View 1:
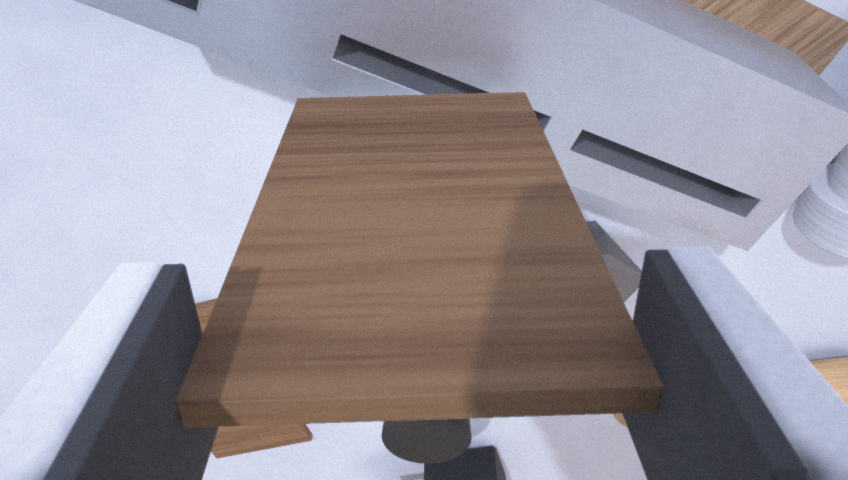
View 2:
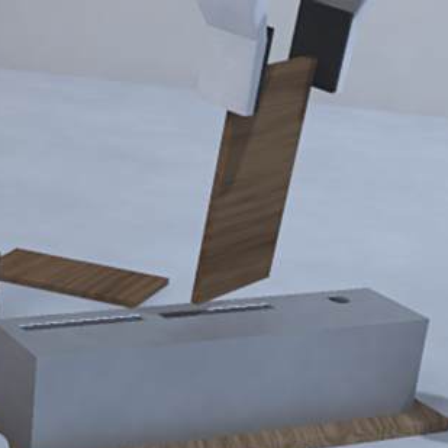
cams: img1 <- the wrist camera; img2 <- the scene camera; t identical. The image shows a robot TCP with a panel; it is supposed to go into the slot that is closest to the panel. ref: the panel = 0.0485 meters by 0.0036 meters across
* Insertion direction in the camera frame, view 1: [0.02, -0.62, 0.79]
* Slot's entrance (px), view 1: [444, 89]
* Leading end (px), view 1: [411, 102]
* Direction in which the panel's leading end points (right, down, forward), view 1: [-0.03, -0.52, 0.85]

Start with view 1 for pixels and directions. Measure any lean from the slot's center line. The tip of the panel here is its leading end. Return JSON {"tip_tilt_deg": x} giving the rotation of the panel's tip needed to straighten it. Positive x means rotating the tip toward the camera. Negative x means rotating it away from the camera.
{"tip_tilt_deg": 7}

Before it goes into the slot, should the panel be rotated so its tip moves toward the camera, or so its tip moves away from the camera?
It should be rotated so its tip moves toward the camera.
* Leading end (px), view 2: [230, 289]

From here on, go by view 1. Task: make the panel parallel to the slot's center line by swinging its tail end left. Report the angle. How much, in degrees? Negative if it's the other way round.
2

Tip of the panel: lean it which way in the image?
Right
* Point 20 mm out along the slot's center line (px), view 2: [223, 261]
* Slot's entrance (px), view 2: [217, 310]
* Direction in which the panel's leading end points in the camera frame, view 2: [-0.12, 0.83, 0.55]
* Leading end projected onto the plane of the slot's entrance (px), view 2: [228, 307]

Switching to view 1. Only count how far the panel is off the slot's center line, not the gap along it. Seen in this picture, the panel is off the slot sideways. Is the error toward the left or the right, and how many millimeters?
Toward the left, 7.1 mm

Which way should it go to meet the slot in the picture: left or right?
Right
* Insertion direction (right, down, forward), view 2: [-0.07, 0.89, 0.45]
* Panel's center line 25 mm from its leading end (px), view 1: [413, 150]

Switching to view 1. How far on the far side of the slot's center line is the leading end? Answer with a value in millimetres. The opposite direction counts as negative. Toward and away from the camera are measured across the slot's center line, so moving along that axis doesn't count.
-0.1
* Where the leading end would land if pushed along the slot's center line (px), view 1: [413, 87]
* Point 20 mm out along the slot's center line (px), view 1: [445, 133]
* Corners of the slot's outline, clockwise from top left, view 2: [157, 313], [267, 303], [275, 308], [164, 318]
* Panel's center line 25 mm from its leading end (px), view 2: [242, 230]

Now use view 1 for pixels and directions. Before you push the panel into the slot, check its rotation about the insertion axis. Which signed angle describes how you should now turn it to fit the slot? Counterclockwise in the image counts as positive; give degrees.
-23°

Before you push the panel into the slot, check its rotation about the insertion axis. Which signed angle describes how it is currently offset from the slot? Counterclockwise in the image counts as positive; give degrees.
+23°
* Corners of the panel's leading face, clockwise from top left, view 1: [297, 97], [524, 91], [523, 107], [299, 113]

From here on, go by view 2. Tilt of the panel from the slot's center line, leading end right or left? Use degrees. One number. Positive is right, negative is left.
-4

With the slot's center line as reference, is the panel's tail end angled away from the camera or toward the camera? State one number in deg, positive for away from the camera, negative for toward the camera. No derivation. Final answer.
-6

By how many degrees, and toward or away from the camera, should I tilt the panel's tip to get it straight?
6 degrees, toward the camera.

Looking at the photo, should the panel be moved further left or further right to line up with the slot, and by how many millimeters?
Further left, 4.3 mm

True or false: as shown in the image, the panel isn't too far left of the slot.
True
